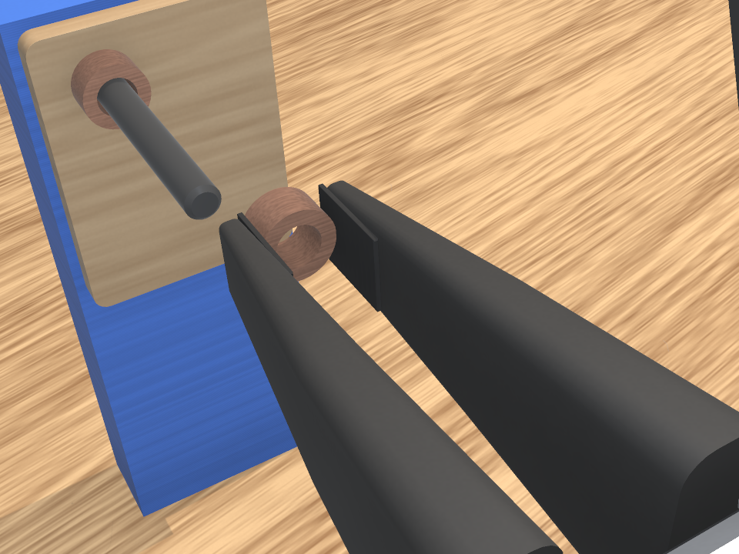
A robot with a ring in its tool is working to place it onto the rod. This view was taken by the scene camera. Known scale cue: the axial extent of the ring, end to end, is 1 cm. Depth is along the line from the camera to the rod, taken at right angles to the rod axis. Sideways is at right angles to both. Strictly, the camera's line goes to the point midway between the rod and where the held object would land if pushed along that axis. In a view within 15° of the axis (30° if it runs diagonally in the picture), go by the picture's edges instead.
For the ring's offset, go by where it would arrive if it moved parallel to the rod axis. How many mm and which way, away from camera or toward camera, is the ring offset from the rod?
8 mm away from the camera.

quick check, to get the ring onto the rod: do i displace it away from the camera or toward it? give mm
toward the camera, 8 mm

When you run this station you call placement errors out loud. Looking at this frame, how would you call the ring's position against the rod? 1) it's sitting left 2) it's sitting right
2

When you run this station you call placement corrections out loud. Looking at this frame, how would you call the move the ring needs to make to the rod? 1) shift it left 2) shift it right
1

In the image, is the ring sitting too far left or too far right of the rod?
Right
